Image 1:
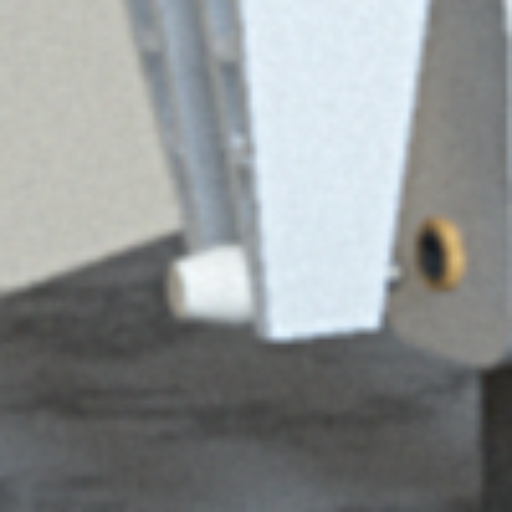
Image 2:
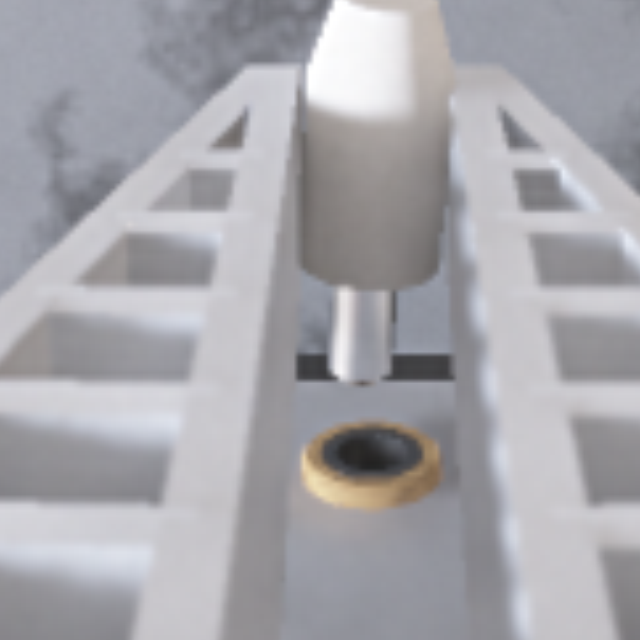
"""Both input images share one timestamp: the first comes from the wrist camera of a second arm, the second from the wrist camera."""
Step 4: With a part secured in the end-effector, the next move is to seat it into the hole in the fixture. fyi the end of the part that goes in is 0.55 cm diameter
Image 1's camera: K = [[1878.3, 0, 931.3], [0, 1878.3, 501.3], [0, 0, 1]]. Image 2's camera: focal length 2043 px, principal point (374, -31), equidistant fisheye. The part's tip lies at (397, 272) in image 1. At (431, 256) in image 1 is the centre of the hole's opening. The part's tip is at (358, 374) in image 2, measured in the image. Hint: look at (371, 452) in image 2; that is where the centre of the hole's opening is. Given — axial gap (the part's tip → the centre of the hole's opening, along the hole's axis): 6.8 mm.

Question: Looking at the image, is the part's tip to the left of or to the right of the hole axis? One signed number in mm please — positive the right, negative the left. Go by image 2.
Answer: -1

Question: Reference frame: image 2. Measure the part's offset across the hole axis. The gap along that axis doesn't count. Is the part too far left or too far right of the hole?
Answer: left

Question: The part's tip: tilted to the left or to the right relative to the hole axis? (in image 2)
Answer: Left

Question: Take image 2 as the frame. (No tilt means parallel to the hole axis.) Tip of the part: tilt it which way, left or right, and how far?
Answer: 4° to the right

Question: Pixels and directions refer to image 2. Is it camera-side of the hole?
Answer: No.

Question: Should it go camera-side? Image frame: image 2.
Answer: Yes.
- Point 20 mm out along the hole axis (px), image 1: (314, 267)
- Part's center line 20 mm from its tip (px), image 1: (272, 282)
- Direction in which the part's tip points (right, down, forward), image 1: [0.76, -0.16, 0.63]
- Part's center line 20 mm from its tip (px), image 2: (375, 160)
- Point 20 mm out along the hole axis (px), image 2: (371, 244)
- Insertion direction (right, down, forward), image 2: [0.00, 0.95, 0.30]
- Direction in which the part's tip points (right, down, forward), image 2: [-0.07, 0.95, 0.30]
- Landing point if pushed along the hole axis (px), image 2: (358, 442)
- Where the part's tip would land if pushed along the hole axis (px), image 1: (436, 268)
